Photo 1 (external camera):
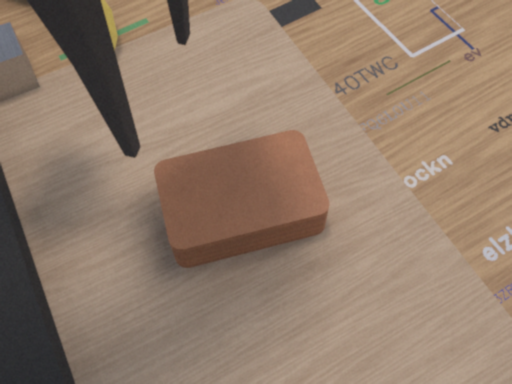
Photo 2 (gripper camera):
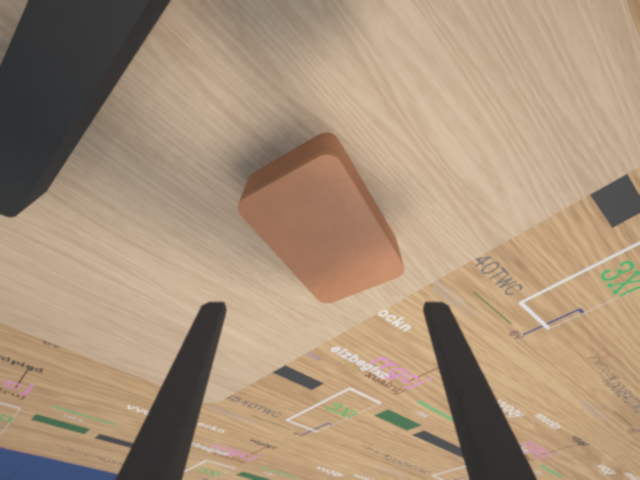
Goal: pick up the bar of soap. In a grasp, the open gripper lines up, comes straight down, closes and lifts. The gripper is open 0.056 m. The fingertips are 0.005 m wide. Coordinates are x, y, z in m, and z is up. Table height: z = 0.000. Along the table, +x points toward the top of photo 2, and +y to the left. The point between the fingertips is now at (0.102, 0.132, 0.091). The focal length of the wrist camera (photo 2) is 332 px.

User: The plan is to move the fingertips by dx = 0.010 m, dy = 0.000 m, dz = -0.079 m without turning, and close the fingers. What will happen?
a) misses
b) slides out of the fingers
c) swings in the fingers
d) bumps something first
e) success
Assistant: b
